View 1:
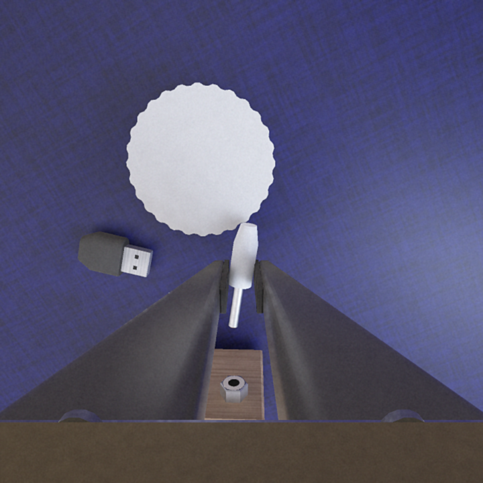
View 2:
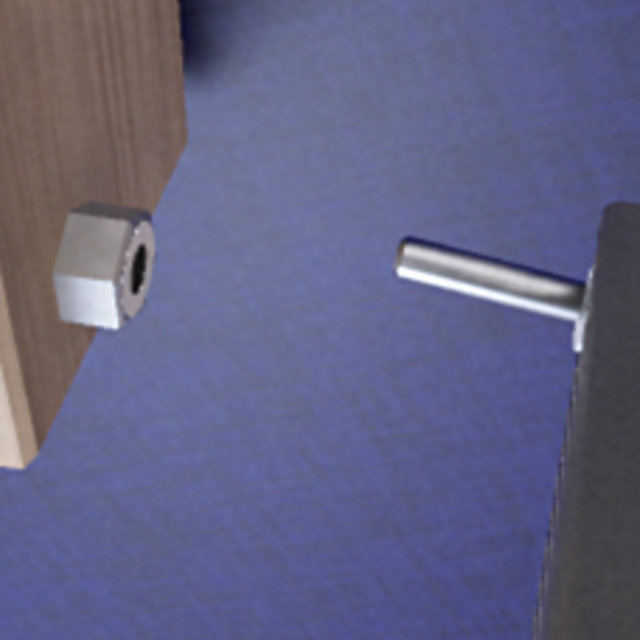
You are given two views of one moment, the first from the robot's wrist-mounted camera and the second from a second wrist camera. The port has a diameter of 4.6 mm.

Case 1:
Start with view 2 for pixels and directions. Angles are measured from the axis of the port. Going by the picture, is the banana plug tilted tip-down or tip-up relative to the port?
tip-up
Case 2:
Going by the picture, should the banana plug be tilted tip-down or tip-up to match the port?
tip-down
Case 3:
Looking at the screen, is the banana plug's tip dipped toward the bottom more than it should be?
No
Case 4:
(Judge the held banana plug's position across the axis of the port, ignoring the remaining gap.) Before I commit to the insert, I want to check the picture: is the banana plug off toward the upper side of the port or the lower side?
It's off toward the upper side in the picture.
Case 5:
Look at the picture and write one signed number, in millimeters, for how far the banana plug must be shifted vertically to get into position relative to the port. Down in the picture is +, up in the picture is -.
+4.7 mm
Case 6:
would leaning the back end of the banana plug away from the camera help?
no
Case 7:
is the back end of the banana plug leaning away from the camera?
yes
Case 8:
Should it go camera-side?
Yes.
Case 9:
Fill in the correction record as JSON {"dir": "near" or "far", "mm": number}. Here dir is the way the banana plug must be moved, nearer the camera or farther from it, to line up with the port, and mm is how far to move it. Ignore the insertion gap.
{"dir": "near", "mm": 4.1}
